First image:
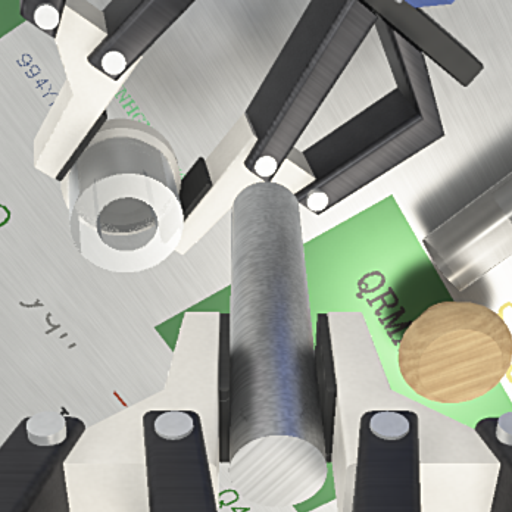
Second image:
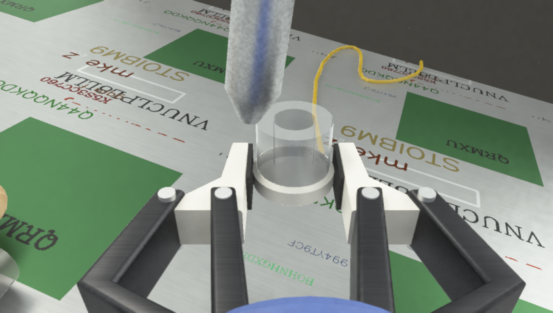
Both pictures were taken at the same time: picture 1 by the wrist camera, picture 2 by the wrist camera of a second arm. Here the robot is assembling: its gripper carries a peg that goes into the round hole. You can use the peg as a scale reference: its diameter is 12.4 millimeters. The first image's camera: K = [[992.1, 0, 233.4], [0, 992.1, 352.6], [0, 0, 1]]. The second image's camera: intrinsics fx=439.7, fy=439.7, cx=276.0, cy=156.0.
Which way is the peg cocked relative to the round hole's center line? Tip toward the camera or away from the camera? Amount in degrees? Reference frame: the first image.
away, 3°

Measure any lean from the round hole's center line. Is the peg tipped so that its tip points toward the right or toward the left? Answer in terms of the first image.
Its tip points toward the right.

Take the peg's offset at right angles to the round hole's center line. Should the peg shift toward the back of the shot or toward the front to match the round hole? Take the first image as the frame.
Toward the back

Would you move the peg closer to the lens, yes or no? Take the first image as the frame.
No

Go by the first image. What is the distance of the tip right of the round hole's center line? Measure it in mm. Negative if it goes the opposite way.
+27.6

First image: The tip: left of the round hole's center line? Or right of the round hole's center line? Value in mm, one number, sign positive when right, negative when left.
+27.6
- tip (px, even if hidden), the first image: [264, 193]
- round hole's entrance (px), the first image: [127, 224]
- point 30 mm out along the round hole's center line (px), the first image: [139, 307]
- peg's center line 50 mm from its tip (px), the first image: [272, 350]
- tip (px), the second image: [249, 120]
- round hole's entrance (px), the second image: [294, 119]
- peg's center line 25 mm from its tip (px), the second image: [262, 8]
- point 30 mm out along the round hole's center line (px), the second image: [297, 18]
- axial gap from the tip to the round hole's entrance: 15.2 mm
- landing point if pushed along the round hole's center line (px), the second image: [251, 172]
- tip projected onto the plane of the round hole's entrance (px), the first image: [250, 156]
